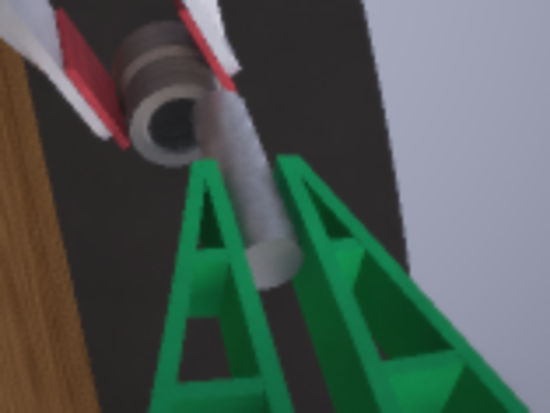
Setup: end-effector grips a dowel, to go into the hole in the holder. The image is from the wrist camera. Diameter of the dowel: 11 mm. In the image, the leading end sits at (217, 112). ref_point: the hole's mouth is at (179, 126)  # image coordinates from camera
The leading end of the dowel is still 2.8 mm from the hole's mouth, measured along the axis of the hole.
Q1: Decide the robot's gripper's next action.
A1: Move the dowel 8.2 mm to the left and 2.3 mm further from the camera. Then slide it straight in.
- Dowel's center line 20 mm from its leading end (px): (238, 173)
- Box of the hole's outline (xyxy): [148, 100, 209, 151]
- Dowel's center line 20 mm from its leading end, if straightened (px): (238, 173)
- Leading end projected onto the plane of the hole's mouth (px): (215, 105)
